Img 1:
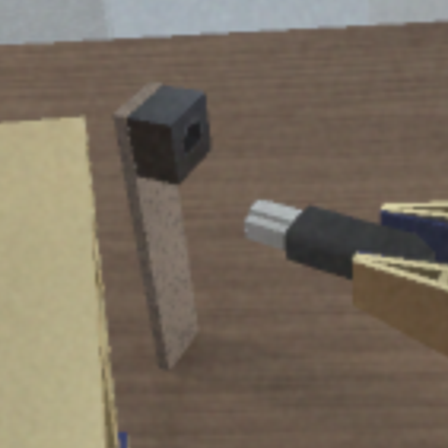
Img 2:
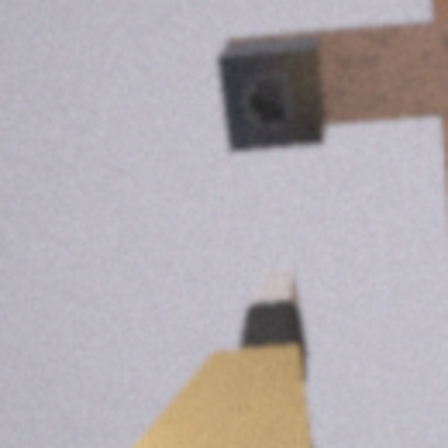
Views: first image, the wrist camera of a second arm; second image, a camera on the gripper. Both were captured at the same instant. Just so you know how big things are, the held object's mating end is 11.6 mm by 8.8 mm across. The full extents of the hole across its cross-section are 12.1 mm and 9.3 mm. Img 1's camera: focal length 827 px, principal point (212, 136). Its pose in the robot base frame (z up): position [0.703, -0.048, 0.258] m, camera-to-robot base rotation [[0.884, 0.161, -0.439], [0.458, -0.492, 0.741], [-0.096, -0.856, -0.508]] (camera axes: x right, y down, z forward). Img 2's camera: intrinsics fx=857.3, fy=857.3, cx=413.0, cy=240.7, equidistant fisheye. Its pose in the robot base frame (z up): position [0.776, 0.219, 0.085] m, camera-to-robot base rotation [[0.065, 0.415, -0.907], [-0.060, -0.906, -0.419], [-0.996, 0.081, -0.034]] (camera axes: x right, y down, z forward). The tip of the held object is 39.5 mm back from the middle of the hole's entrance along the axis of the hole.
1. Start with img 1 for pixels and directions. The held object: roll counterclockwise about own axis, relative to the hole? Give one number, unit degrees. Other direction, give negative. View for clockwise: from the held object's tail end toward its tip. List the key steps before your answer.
Across its tip, its midline runs from (253, 206) to (256, 230)
Matched to the hole, that would run from (253, 206) to (256, 230)
So it's rolled about 0°
=> 0
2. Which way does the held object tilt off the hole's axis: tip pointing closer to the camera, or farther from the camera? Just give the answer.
Farther
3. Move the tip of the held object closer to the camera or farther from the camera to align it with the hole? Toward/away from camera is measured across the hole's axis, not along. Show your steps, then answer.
Img 1: tip at (254, 218), hole at (192, 138)
Img 2: tip at (282, 291), hole at (270, 101)
Let g be the gap along the axis, d the offset away from img 1's camera, and s the offset downward in img 1
s ≈ 21.6 mm
In img 1 it looks 23.1 mm out along the axis: 0.89 g + 0.46 d - 0.02 s = 23.1
In img 2 it looks 38.9 mm out along the axis: 0.28 g - 0.94 d + 0.2 s = 38.9
Solving: g = 39.4 mm, d = -25.1 mm
=> Farther
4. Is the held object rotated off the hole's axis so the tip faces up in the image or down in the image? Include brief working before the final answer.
Tip at (254, 218)
30 mm back along its center line: (344, 245)
If it were straight, that would be at (349, 240)
The difference has a component of 6.0 px down in the image
At about 3.51 px/mm, that's 6.0 / 3.51 = 1.7 mm
Its tail end leans asin(1.7 / 30) = 3° that way, so its tip points up in the image
=> Up
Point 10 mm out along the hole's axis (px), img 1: (217, 142)
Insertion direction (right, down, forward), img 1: [-0.88, -0.16, 0.44]
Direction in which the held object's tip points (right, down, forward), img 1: [-0.82, -0.20, 0.53]
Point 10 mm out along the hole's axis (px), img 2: (267, 112)
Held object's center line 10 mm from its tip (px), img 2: (278, 318)
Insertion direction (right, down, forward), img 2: [-0.06, -0.42, 0.91]
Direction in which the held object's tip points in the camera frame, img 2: [-0.05, -0.52, 0.85]
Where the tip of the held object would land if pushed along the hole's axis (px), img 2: (293, 221)
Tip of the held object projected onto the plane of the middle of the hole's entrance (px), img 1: (144, 193)
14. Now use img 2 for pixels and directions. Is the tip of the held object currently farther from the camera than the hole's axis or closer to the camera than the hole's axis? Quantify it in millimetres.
30.6 mm farther
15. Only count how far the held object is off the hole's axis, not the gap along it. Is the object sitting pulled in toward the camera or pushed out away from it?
Pushed out away from the camera, 30.6 mm.
